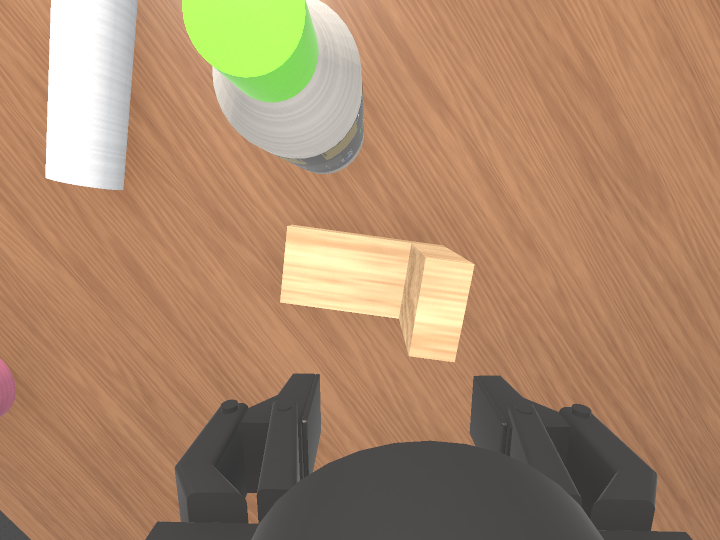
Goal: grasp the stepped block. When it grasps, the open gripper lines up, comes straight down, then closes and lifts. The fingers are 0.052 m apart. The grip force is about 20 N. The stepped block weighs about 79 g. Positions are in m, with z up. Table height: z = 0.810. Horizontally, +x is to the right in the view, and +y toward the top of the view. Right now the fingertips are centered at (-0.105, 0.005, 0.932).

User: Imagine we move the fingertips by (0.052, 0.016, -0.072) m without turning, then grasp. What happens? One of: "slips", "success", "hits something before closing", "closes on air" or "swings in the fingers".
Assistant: hits something before closing

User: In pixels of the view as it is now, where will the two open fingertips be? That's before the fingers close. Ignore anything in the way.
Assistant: (433, 301) and (531, 302)

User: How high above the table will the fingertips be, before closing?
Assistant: 0.051 m
